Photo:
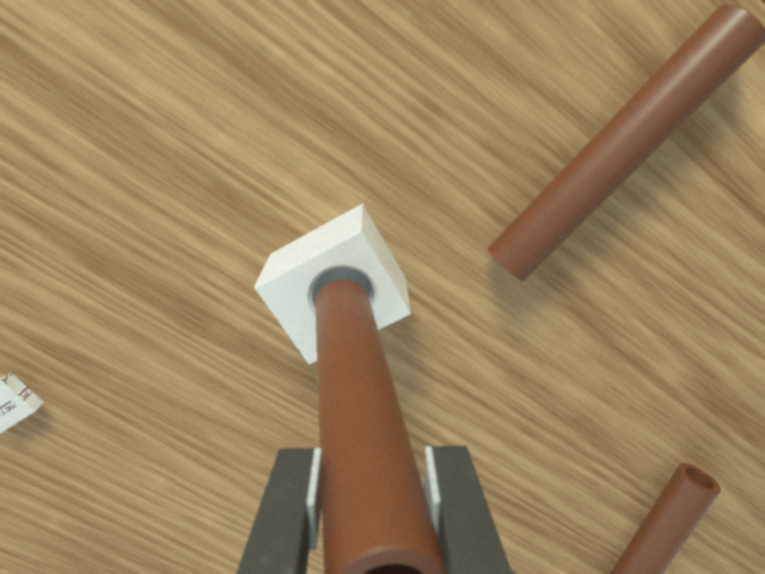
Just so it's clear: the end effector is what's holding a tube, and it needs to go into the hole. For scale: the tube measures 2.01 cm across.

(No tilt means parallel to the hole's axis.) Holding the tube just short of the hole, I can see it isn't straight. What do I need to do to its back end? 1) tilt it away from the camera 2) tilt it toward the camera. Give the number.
1
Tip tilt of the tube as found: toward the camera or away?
As found, the tip is tilted 3° away from the camera.
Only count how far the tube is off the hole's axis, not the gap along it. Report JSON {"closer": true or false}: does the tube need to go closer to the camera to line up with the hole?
{"closer": true}
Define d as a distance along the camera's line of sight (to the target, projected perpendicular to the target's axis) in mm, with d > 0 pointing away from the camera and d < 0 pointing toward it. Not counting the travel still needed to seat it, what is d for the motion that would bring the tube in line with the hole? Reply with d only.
-2.3
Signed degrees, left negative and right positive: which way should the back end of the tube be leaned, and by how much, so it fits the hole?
-6°
